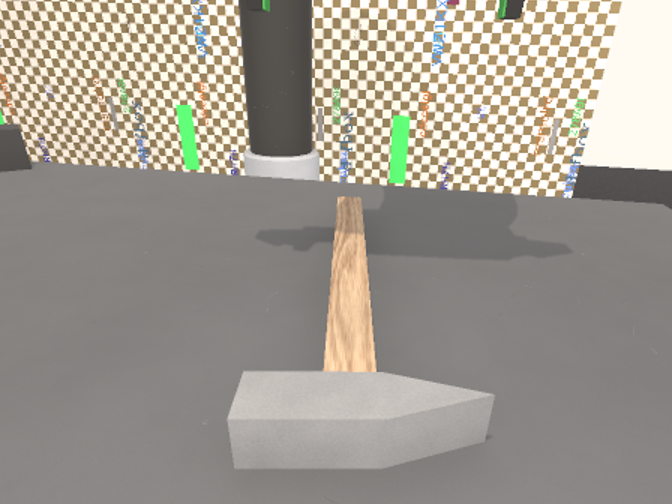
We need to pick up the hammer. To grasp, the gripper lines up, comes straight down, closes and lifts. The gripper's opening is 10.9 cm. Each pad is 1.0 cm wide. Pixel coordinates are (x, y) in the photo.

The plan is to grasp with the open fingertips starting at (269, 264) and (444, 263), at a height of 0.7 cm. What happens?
It swings in the fingers, since they grip too far from its center of mass.
